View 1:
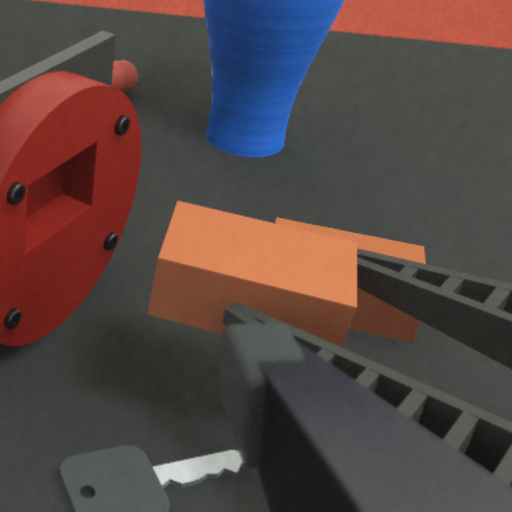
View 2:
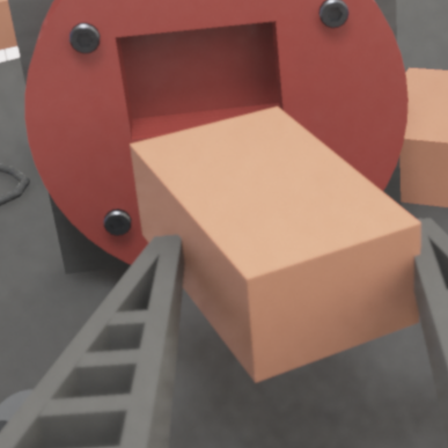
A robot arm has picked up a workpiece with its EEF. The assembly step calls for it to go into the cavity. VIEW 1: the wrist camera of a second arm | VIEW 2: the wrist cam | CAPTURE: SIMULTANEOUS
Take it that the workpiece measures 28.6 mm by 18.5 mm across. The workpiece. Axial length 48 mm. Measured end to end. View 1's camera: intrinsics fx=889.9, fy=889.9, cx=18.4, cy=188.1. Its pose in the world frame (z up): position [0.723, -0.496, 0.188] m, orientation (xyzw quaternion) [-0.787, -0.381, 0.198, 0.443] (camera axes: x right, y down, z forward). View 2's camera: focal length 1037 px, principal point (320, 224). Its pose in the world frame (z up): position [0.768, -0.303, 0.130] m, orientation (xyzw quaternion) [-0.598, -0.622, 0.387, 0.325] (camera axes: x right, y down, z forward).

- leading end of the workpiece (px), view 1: (162, 255)
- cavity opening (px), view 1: (61, 196)
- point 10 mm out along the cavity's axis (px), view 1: (90, 209)
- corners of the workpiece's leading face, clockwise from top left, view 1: (177, 200), (166, 254), (147, 314), (158, 257)
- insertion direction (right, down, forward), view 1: [-0.78, -0.35, 0.52]
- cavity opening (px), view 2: (202, 81)
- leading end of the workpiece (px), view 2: (210, 170)
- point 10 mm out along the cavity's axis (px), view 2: (204, 99)
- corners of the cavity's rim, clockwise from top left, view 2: (115, 37), (275, 20), (284, 122), (131, 139)
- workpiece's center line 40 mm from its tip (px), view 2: (312, 275)
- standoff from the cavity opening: 34.4 mm
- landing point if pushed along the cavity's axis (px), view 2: (202, 100)
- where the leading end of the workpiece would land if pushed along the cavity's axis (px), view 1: (60, 209)
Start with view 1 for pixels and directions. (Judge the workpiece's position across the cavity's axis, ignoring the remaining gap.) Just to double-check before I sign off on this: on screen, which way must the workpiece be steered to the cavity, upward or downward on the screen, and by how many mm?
Upward, 3.6 mm
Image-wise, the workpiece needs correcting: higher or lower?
Higher
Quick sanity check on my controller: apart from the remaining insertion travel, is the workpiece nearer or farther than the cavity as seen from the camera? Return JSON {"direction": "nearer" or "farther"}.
{"direction": "farther"}
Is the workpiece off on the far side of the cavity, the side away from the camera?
Yes
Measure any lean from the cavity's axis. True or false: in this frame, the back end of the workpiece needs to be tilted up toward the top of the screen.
False
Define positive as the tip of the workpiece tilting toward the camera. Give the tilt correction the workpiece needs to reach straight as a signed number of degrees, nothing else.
-18
